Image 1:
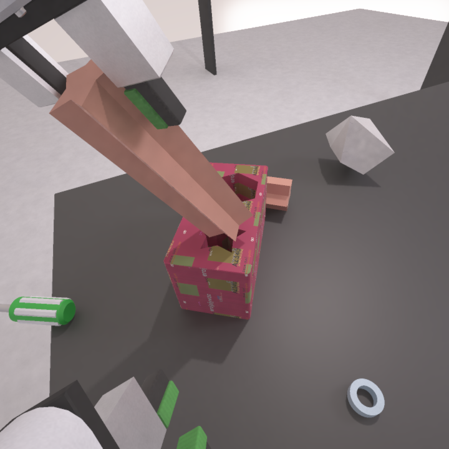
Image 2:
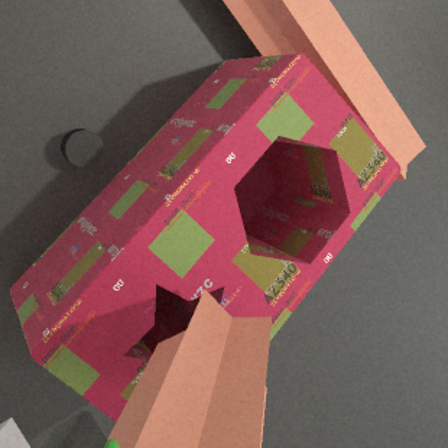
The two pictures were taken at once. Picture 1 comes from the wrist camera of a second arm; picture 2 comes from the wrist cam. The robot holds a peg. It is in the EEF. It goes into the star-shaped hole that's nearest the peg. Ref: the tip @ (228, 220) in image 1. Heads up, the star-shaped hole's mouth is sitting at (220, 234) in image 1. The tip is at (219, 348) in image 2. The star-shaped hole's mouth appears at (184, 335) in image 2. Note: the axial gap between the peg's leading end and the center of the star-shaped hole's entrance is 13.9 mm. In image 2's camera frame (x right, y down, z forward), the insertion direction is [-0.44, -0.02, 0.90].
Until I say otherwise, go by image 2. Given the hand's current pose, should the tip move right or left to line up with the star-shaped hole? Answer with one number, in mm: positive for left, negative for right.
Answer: 8.5

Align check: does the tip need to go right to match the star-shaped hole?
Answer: no

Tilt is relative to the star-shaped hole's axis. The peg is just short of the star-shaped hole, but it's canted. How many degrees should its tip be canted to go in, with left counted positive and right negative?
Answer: +27.8°

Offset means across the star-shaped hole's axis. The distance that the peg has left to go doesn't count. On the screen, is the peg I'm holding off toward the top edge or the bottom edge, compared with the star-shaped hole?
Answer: bottom

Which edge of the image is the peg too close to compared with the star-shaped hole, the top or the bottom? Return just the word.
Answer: bottom

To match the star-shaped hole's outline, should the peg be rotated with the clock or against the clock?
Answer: against

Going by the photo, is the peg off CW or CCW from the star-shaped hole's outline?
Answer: It's off 13.3° CW.
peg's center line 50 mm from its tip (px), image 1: (197, 189)
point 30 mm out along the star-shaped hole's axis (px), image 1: (217, 209)
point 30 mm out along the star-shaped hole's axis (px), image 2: (213, 365)
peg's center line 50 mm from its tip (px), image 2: (200, 416)
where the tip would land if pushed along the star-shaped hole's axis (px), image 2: (205, 335)
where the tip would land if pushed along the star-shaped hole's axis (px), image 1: (229, 231)
